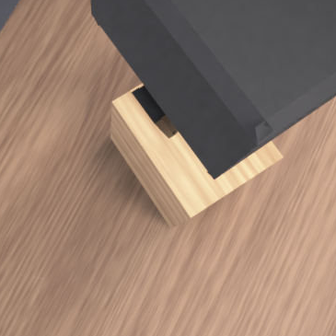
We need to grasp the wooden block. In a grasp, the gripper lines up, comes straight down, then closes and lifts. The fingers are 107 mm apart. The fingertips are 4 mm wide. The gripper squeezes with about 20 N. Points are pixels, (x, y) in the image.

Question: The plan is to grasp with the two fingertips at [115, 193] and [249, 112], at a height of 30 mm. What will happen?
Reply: It's held firmly, and lifts cleanly.
